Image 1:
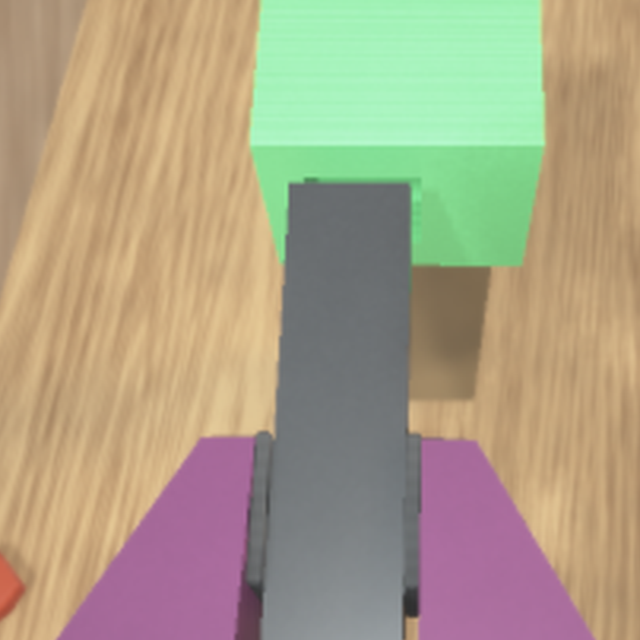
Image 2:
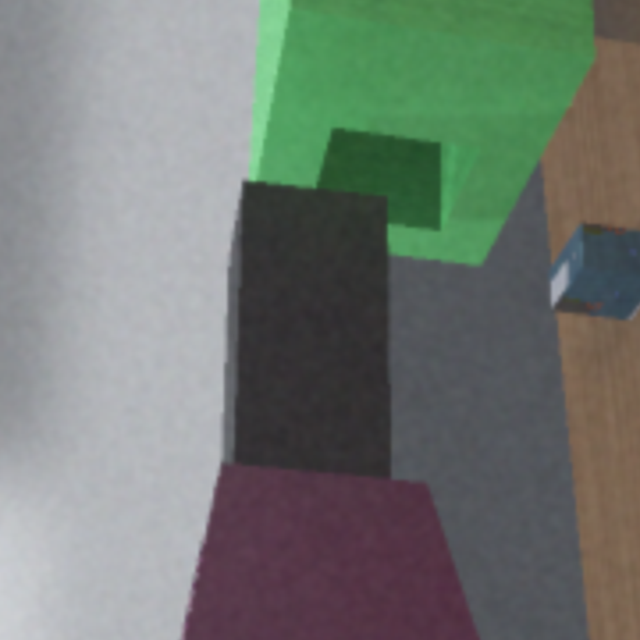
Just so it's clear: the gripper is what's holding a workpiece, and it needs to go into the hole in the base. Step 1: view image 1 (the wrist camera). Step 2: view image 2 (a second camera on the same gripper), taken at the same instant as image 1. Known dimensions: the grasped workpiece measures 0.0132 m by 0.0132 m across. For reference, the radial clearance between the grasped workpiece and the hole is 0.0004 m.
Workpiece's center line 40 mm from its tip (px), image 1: [340, 558]
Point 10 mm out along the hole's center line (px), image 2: [389, 272]
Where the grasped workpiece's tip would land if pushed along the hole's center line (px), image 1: [355, 171]
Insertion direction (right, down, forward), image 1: [0.02, -0.94, 0.33]
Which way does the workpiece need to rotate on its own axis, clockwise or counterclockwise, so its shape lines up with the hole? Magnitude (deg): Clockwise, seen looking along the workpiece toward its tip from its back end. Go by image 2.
0°
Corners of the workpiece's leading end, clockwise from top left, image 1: [289, 181], [411, 181], [411, 245], [302, 244]
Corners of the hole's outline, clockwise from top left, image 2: [332, 126], [480, 148], [441, 231], [308, 213]
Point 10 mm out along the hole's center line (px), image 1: [362, 282]
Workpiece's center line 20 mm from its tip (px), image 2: [302, 422]
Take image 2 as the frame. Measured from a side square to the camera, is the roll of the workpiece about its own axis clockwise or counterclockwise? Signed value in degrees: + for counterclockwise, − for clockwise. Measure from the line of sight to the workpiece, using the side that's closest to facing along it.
-8
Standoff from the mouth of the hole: 6 mm
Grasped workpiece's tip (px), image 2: [304, 228]
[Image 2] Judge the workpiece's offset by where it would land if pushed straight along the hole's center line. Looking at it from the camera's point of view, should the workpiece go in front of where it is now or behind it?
behind
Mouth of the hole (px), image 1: [365, 211]
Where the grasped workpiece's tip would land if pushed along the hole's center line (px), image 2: [307, 175]
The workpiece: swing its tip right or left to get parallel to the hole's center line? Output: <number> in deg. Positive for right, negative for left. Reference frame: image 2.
1
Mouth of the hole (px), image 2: [390, 182]
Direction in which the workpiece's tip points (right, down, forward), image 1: [0.02, -0.95, 0.30]
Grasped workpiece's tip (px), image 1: [353, 215]
